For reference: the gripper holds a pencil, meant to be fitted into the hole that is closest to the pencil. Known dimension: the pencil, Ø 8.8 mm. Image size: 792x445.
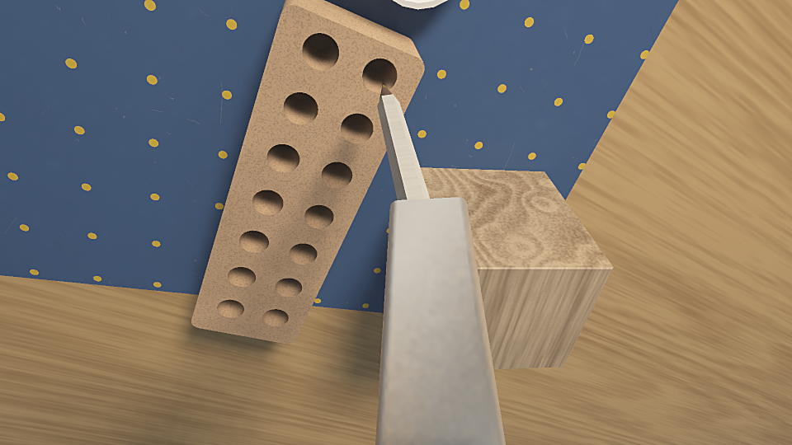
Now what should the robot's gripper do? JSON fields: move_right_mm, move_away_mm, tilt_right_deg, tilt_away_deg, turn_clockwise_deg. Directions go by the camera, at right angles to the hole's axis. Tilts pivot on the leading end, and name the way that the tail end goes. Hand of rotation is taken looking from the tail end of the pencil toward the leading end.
{"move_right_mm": -0.4, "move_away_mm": -0.1, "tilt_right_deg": 0, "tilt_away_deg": 0, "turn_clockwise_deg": 0}

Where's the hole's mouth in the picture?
(379, 75)

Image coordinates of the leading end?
(383, 85)

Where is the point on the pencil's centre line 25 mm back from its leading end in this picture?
(389, 109)

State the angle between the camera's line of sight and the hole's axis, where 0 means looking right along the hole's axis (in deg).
20°

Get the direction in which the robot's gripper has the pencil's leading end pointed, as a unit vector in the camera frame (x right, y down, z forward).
[-0.12, -0.59, 0.80]

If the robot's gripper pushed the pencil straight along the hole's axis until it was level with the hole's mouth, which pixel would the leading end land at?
(380, 75)

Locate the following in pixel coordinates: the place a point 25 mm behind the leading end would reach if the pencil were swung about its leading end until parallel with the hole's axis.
(389, 109)

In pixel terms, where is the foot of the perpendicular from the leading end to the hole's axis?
(382, 85)
